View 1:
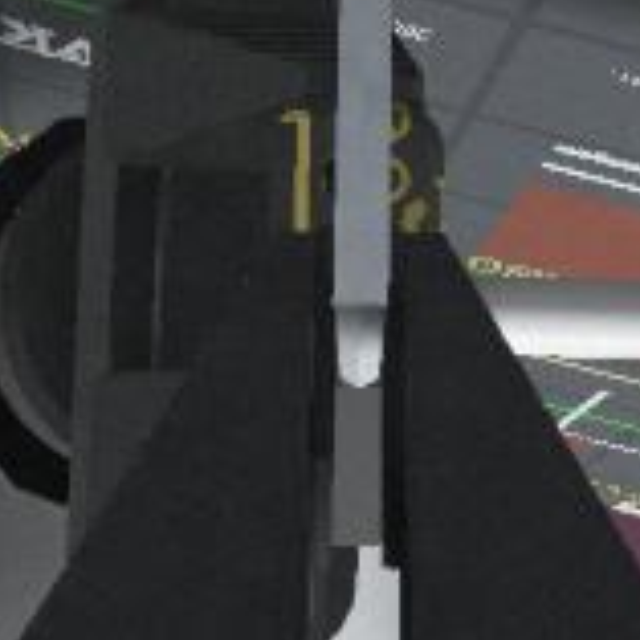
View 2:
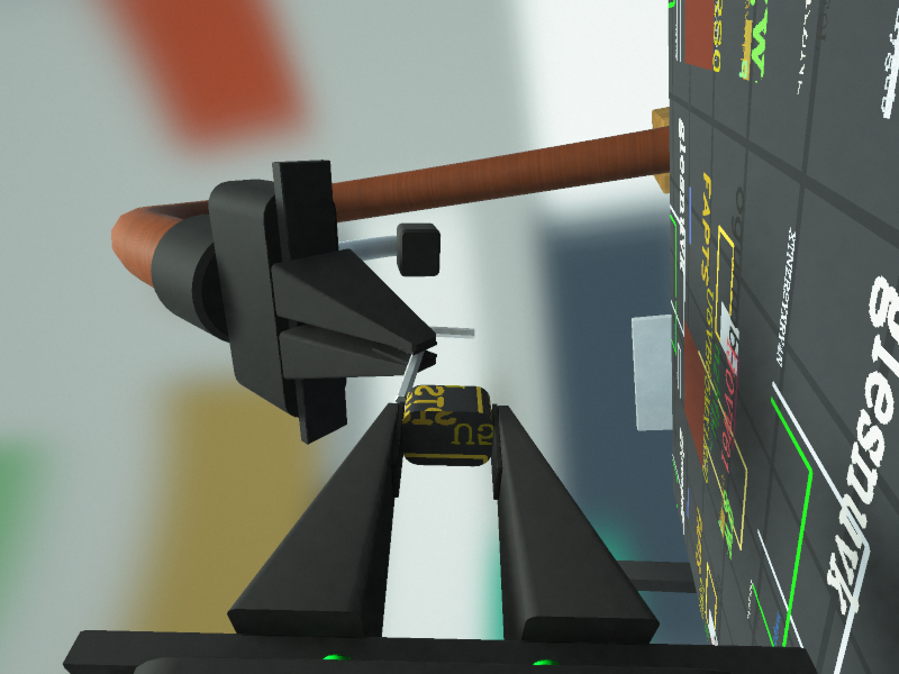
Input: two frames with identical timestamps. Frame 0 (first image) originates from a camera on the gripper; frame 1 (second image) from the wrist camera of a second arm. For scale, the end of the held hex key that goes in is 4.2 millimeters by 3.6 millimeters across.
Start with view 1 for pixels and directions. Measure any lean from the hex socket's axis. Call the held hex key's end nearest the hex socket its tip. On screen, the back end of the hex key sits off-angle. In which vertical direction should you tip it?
Down
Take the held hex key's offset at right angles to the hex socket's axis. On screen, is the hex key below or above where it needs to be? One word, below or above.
below
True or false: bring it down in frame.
False
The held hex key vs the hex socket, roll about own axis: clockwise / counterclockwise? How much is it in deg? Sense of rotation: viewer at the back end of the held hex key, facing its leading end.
0°
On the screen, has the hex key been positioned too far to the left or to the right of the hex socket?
It has been positioned too far to the right.
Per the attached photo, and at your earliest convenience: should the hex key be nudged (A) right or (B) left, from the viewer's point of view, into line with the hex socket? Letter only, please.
B
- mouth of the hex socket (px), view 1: [344, 176]
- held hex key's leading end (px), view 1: [359, 366]
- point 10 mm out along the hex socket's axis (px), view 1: [343, 162]
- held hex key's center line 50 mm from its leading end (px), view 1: [360, 289]
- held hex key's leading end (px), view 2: [401, 400]
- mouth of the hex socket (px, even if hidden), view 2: [462, 412]
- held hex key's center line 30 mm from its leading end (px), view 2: [415, 358]
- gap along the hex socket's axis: 3 mm
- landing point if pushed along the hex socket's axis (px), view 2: [400, 405]
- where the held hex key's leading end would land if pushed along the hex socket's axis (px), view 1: [359, 367]
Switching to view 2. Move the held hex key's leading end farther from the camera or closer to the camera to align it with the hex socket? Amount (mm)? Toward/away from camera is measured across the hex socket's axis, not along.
farther, 1 mm
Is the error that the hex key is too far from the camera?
No
